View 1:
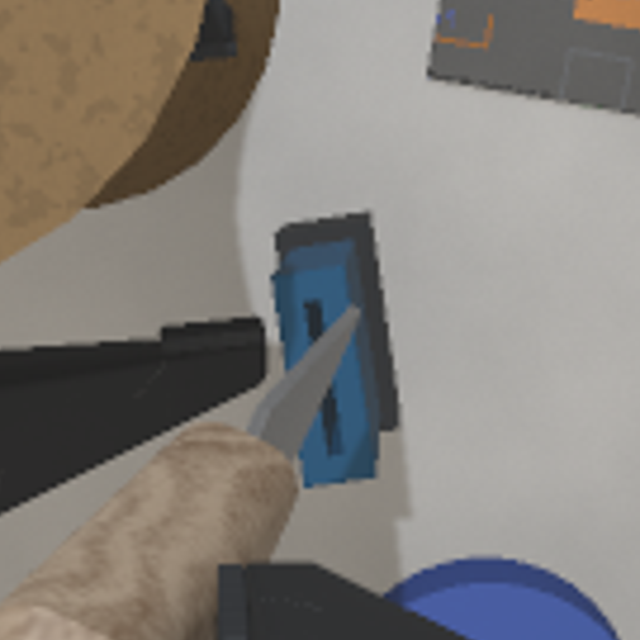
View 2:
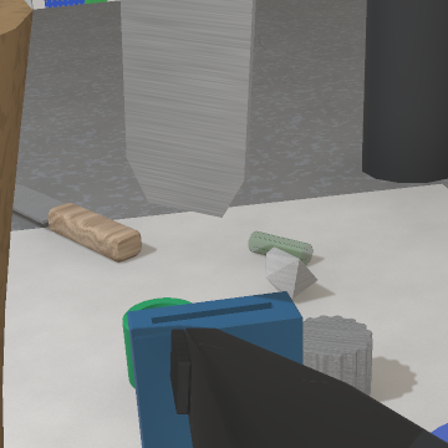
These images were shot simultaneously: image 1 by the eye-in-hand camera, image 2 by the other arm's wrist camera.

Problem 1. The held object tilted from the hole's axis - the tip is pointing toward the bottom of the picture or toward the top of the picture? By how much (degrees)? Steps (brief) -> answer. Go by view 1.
Tip at [332, 371]
50 mm back along its center line: [254, 466]
If it were straight, that would be at [316, 435]
The difference has a component of 32.0 px toward the bottom of the picture
At about 9.32 px/mm, that's 32.0 / 9.32 = 3.4 mm
Its tail end leans asin(3.4 / 50) = 4° that way, so its tip points toward the top of the picture
Final answer: 4° up
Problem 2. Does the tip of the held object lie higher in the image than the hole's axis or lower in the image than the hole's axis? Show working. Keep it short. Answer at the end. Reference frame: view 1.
Tip at [332, 371], hole at [324, 378]
Gap along the axis ≈ 19.9 mm
Pushed straight in, it lands at [337, 352]
Its miss has a component of 26.0 px toward the top of the picture
Scale that way ≈ 6.98 px/mm
Offset = 26.0 / 6.98 = 3.7 mm
Final answer: higher
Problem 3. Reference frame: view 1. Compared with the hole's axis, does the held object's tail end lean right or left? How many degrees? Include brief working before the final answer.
Tip at [332, 371]
50 mm back along its center line: [254, 466]
If it were straight, that would be at [316, 435]
The difference has a component of 62.4 px left
At about 9.45 px/mm, that's 62.4 / 9.45 = 6.6 mm
Its tail end leans asin(6.6 / 50) = 8° that way, so its tip points right
Final answer: 8° left
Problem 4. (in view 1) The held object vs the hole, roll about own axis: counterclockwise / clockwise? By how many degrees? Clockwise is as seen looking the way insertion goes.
33° clockwise
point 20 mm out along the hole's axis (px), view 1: [318, 399]
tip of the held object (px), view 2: [185, 208]
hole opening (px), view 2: [212, 313]
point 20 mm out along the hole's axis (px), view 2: [206, 211]
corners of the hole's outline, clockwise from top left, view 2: [151, 318], [271, 302], [274, 307], [152, 323]
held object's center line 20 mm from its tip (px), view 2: [185, 99]
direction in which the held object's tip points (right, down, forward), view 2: [0.02, 0.82, 0.57]
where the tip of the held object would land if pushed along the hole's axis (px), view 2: [192, 309]
